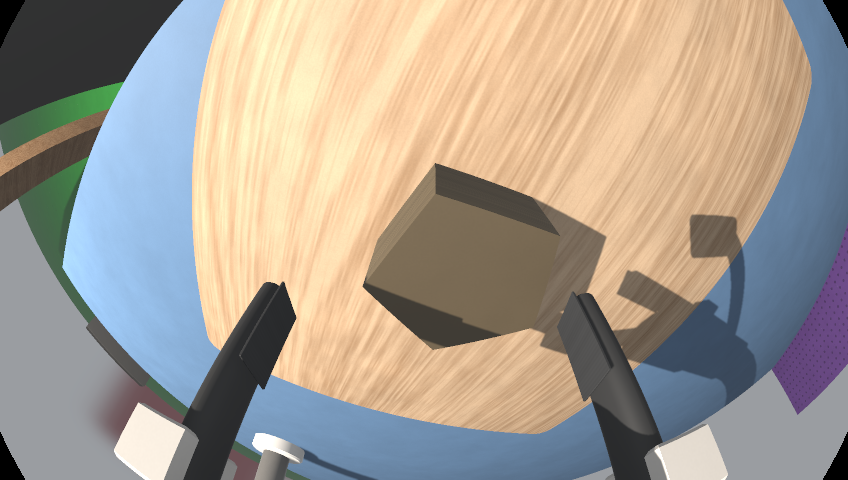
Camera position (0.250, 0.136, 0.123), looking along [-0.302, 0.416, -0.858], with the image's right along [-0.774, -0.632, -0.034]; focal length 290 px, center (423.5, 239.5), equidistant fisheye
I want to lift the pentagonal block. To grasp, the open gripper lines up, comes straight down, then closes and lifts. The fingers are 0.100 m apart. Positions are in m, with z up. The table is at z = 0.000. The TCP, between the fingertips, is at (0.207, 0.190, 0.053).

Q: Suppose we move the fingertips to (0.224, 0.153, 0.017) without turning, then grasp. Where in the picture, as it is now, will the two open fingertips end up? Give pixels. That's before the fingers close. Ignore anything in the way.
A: (328, 161) and (576, 172)

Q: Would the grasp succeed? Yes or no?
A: No

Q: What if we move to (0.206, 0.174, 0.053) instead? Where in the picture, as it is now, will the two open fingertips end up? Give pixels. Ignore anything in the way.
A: (311, 275) and (601, 283)

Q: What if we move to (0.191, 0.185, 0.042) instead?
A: (339, 295) and (583, 299)

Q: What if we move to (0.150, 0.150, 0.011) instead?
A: (470, 252) and (639, 256)

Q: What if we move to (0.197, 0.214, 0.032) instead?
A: (307, 307) and (519, 316)

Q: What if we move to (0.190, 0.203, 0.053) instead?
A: (315, 338) and (559, 344)

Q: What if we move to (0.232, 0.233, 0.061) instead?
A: (210, 330) and (436, 361)

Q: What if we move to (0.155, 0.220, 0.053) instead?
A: (366, 386) and (565, 384)

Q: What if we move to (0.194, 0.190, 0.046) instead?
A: (324, 305) and (573, 311)
